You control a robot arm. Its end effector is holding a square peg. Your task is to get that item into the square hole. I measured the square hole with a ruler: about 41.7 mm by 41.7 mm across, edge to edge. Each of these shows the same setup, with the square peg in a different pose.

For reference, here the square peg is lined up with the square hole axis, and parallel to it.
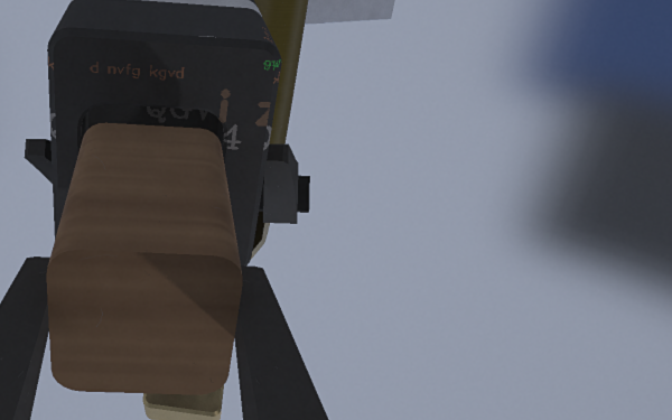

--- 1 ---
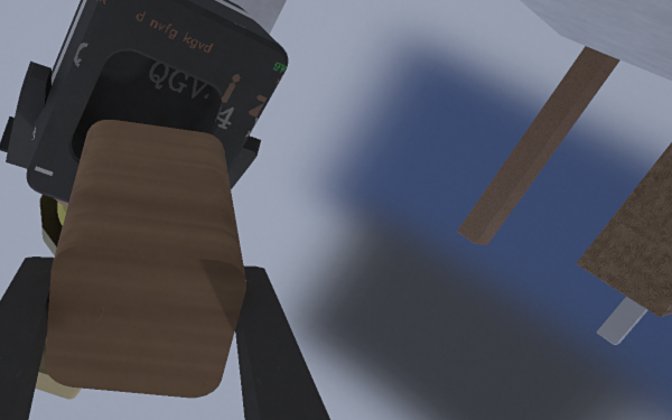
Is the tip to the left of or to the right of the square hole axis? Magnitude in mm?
left, 3.6 mm
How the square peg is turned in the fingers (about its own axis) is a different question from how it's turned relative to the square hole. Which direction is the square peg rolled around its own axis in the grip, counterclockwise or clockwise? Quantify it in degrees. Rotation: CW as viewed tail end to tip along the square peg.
clockwise, 5°
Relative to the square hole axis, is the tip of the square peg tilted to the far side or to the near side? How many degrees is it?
0°
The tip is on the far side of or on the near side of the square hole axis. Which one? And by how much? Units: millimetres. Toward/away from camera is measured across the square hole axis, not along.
far side, 4.6 mm

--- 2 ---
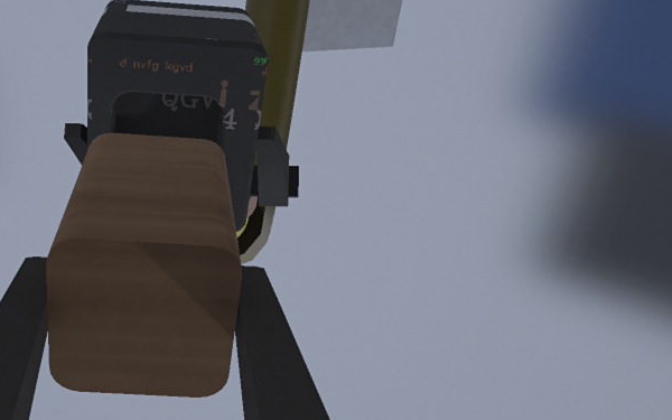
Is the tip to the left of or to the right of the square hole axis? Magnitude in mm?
left, 2.8 mm
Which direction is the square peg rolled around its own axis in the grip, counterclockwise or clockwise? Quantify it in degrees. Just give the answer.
0°
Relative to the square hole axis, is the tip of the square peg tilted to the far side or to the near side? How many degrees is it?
far side, 2°
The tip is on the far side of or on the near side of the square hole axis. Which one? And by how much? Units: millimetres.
near side, 9.0 mm

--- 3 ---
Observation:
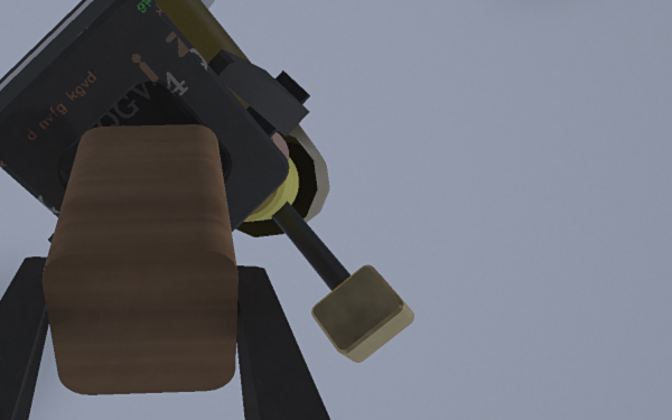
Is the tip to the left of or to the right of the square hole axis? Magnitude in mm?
left, 1.7 mm
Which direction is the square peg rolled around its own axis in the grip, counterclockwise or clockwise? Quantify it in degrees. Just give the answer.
counterclockwise, 5°
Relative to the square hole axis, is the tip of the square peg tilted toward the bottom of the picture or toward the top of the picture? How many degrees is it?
up, 12°
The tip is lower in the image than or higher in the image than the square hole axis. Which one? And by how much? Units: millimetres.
lower, 2.5 mm

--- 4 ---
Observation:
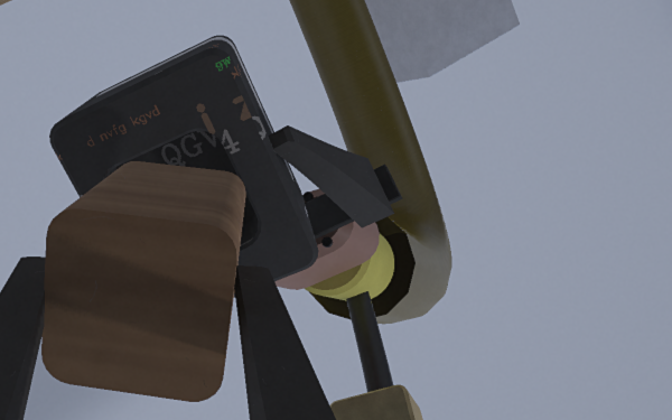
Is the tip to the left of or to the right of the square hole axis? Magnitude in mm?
right, 0.2 mm
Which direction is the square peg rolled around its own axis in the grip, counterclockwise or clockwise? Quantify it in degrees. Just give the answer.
clockwise, 2°
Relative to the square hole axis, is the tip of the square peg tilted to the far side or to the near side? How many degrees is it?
far side, 5°
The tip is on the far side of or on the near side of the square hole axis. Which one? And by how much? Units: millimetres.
far side, 0.3 mm

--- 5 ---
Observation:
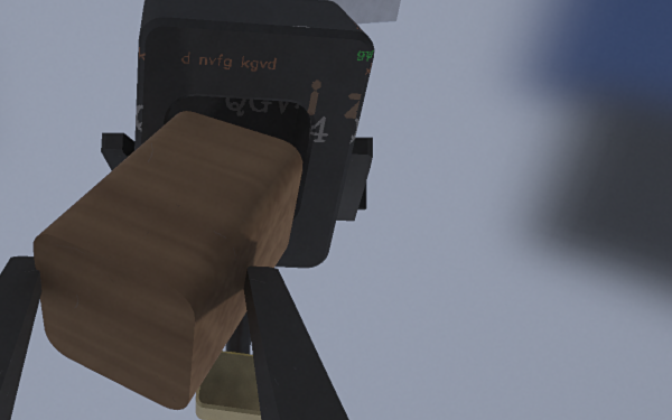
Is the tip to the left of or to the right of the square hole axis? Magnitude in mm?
left, 2.3 mm
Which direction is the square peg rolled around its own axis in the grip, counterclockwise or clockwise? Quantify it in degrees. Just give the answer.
counterclockwise, 2°
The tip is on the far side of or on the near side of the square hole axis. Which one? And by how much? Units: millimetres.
near side, 0.6 mm
